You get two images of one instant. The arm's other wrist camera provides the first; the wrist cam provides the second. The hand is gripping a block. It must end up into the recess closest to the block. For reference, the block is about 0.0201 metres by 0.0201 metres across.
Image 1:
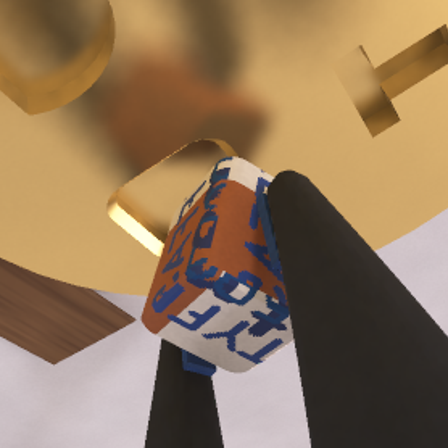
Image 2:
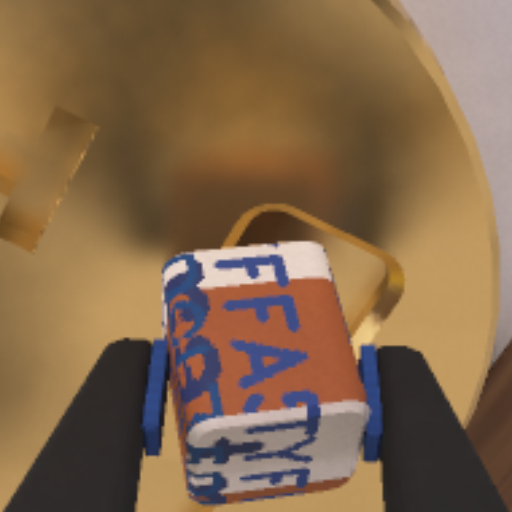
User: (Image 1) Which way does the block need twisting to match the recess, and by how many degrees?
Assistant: Clockwise, 28°
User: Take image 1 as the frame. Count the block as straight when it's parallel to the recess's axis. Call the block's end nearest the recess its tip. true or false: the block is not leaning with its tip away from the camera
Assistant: false
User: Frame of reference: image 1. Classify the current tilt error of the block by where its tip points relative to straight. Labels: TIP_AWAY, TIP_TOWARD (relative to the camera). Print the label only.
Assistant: TIP_AWAY
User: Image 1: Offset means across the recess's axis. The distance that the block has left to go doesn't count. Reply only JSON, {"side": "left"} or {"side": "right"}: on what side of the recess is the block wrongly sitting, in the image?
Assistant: {"side": "right"}
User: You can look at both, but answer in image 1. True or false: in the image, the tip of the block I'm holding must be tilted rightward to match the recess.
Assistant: False
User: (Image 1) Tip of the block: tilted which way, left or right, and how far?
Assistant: 23° to the right
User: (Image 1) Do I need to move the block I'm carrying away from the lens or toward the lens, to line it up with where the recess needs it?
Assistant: I need to move it away from the lens.
